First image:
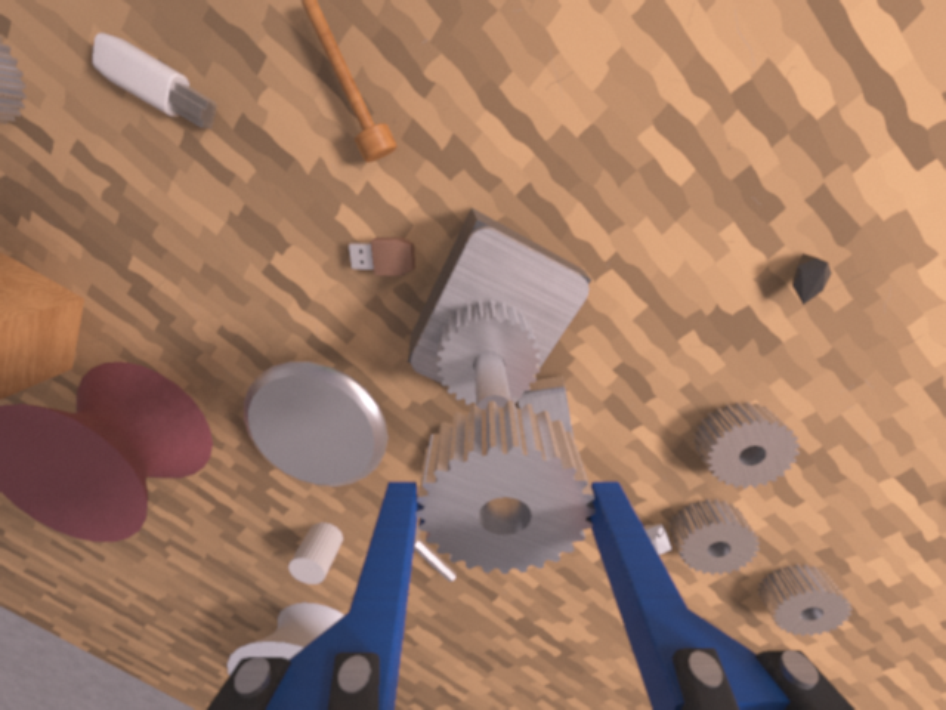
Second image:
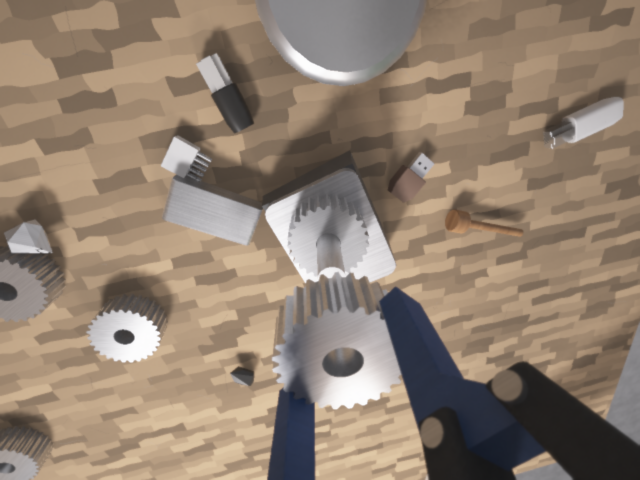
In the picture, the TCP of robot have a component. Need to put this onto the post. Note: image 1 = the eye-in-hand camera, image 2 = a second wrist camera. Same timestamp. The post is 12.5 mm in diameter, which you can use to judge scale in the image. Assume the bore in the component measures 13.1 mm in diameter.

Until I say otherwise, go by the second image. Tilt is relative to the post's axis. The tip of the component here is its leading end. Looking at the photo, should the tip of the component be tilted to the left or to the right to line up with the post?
To the right.

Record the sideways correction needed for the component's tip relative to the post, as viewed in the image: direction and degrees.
Right, 2°

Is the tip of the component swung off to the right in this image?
No.
